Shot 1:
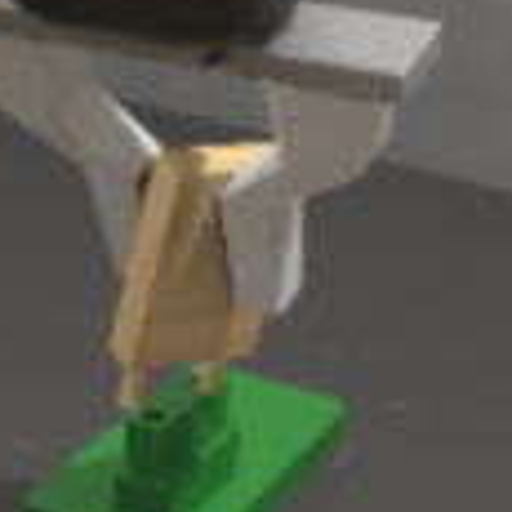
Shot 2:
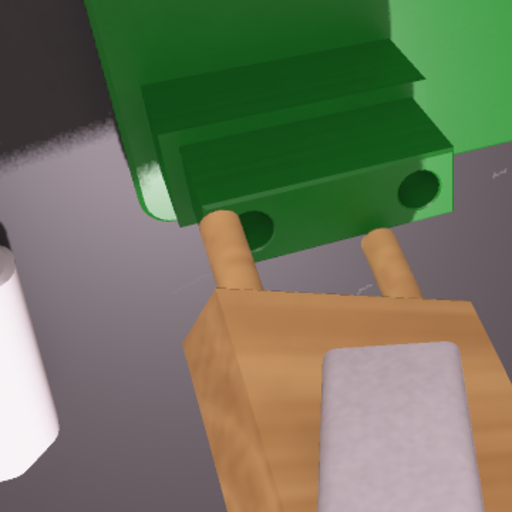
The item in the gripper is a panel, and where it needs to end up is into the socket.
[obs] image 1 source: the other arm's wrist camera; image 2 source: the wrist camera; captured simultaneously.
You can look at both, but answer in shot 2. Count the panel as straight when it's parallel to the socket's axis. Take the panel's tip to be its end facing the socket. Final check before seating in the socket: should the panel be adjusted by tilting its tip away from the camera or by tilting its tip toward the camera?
It should be adjusted by tilting its tip 14° away from the camera.
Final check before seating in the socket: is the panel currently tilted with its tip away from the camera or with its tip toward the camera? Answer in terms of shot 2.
It is tilted with its tip 14° toward the camera.
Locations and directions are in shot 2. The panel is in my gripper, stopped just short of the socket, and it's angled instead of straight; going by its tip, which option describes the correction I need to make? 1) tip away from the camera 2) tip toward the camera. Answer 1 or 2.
1
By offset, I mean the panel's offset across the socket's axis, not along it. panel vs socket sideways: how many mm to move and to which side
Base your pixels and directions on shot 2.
4 mm, right
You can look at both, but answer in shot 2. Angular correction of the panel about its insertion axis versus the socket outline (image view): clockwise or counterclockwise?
counterclockwise
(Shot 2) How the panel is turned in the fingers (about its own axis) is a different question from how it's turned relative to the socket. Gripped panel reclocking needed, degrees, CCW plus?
+28°
